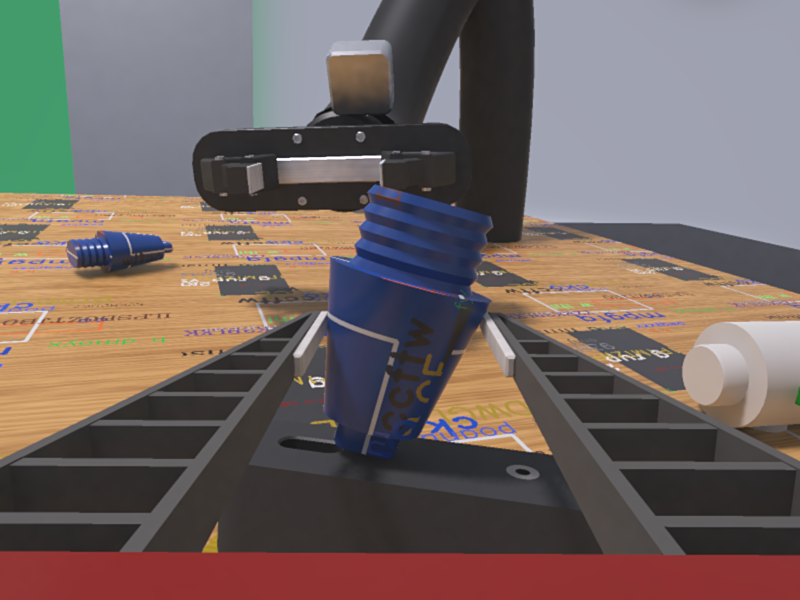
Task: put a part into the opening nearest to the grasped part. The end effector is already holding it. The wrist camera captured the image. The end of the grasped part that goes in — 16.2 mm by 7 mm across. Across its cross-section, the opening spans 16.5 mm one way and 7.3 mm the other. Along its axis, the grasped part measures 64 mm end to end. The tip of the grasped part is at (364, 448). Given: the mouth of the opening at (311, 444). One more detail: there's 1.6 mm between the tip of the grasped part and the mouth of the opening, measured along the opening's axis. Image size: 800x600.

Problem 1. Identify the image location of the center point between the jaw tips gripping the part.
(404, 320)

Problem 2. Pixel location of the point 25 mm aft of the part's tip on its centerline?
(390, 355)

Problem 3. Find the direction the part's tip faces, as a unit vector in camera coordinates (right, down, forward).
[-0.26, 0.95, 0.15]

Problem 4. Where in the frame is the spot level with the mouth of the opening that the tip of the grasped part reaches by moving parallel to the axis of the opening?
(363, 454)

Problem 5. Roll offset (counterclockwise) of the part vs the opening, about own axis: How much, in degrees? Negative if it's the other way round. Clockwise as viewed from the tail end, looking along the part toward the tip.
8

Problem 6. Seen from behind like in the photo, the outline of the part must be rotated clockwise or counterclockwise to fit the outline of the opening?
clockwise

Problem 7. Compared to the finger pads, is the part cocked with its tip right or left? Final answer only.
left

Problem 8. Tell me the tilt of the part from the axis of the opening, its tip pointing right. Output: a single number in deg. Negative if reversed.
-11

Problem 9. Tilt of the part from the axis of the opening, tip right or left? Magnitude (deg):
11° left

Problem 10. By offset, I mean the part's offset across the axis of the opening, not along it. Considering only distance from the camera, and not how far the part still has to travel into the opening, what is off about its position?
It is too close to the camera

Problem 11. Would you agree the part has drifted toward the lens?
Yes

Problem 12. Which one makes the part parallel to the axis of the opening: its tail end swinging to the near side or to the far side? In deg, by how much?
1° to the far side

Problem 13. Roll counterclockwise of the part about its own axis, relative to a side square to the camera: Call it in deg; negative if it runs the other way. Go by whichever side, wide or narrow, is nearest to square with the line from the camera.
3
